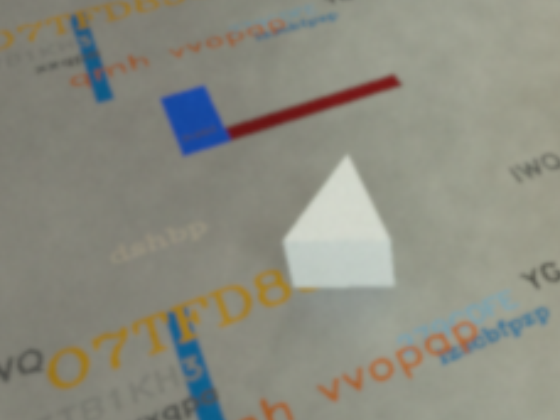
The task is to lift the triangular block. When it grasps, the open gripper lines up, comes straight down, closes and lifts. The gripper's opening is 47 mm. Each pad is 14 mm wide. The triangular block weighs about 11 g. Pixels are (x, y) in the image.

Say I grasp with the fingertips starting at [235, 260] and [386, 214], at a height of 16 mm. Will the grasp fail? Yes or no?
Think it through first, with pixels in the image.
Way in: clear.
The fingers overlap it by 7 mm from their tips.
Width at the pads: 28 mm
Once gripped, the pads press on it head-on.
Weight: about 11 g
Center of mass: [344, 233], 4 mm horizontally from the middle of where it's gripped
The pads can hold that.
Answer: No
